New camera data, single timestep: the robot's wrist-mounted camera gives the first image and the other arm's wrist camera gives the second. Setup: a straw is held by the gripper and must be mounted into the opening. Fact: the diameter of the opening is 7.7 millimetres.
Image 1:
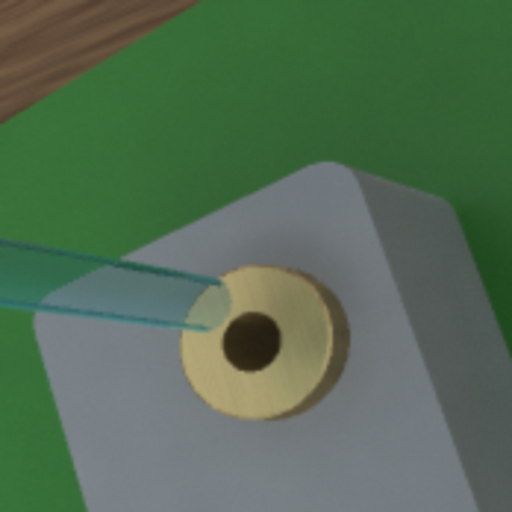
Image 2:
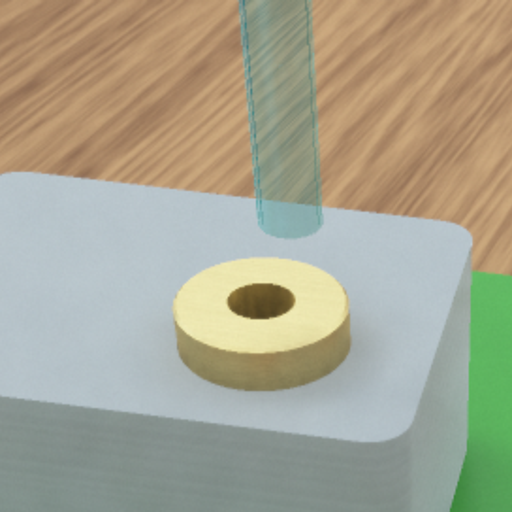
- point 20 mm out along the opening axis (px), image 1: [171, 332]

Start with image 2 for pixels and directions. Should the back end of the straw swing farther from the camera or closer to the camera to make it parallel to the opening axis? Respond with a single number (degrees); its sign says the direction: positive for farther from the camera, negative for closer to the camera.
0

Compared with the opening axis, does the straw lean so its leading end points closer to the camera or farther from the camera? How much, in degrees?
0°
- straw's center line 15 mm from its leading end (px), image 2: [280, 85]
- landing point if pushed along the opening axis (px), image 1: [244, 310]
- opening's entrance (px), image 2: [261, 300]
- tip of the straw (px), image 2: [290, 222]
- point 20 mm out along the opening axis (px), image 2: [245, 130]
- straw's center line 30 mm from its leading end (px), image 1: [68, 283]
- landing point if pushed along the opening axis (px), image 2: [296, 307]
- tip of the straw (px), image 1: [204, 304]
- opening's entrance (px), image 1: [251, 341]

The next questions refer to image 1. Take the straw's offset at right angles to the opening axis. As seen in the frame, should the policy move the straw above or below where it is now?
Below

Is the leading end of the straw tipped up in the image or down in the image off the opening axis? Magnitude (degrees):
0°
